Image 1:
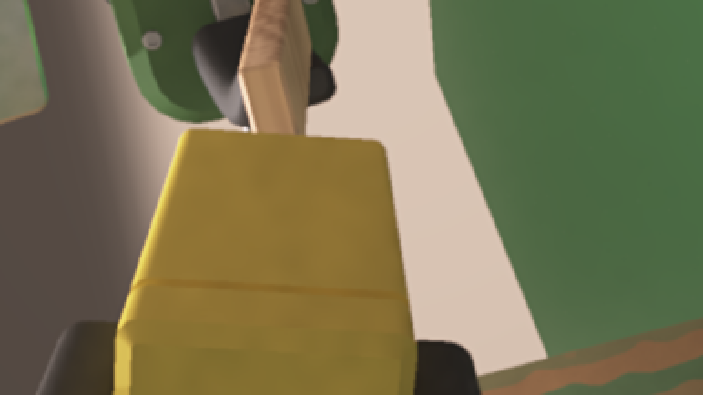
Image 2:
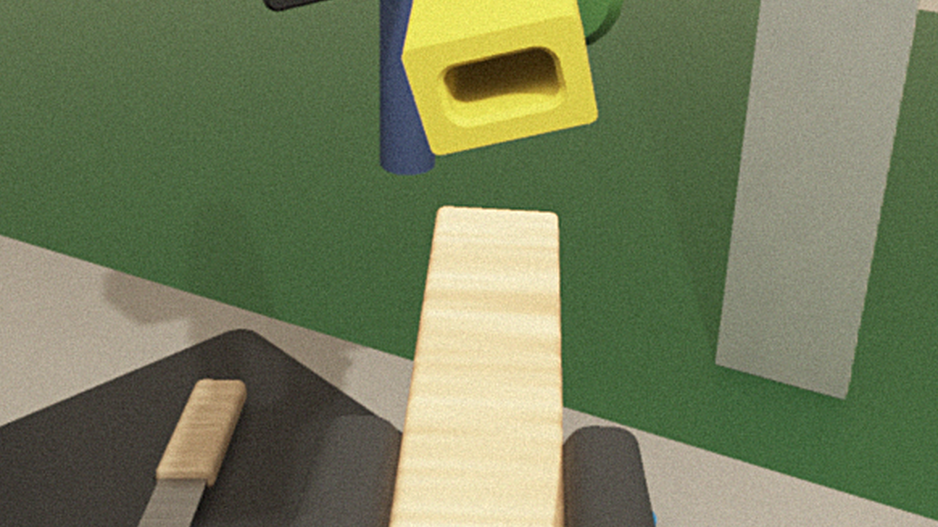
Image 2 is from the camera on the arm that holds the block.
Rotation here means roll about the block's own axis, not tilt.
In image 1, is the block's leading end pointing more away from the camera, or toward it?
toward
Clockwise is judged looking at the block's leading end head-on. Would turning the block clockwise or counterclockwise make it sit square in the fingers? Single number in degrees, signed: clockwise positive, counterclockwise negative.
0
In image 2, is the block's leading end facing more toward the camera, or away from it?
away
